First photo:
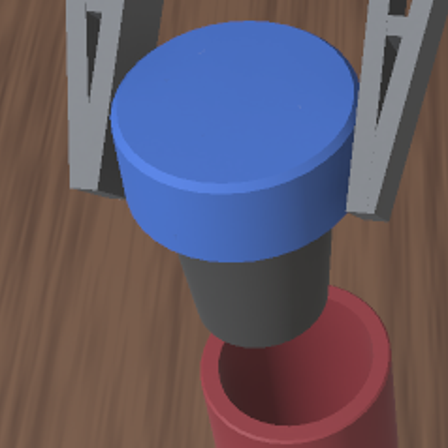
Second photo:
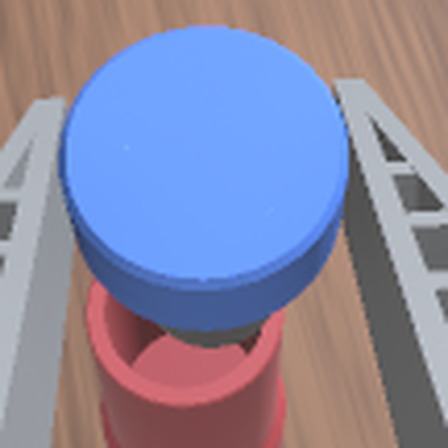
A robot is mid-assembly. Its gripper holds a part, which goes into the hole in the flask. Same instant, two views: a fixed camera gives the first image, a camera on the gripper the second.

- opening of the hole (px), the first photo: [296, 357]
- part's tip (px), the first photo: [262, 294]
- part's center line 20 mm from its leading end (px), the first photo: [251, 211]
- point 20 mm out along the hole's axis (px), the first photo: [285, 285]
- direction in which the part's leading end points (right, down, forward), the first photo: [-0.04, 0.77, 0.64]
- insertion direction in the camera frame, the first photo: [-0.02, 0.74, 0.67]
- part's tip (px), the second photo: [211, 278]
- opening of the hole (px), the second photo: [184, 307]
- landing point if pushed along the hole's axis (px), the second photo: [213, 315]
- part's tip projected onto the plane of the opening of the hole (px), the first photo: [271, 347]
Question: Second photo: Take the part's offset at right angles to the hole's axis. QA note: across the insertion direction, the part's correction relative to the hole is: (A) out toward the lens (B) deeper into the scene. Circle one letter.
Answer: B
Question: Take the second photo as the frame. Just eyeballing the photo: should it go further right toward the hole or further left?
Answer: It should go further left.
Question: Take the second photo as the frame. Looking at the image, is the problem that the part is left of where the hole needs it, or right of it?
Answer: It's right of it.
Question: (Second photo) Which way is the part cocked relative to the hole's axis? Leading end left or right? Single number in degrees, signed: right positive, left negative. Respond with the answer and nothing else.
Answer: +1
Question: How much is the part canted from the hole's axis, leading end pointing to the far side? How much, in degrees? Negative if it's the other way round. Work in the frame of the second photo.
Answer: +2
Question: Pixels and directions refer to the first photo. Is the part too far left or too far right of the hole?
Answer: left
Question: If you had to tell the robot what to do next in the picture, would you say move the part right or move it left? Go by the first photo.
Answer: I'd say move it right.
